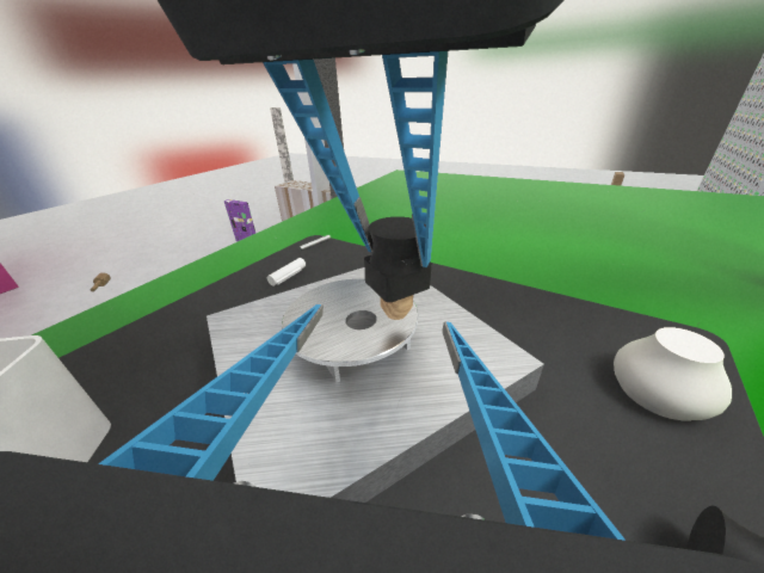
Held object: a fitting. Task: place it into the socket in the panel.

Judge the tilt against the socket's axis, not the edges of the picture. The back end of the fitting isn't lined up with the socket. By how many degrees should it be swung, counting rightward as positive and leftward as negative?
-2°

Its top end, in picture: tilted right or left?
right

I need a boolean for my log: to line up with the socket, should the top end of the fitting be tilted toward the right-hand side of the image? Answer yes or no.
no

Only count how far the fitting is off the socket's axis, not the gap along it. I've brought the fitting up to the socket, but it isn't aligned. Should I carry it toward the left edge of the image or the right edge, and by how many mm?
The left edge, 25.4 mm

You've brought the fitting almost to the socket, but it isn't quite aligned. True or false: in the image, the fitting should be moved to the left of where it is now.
True

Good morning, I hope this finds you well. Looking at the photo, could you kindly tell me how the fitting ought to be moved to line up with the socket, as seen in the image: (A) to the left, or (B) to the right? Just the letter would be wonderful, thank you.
A

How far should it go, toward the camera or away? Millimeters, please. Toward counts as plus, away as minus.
-10.1 mm

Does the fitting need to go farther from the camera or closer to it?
Farther from the camera, by 10.1 mm.
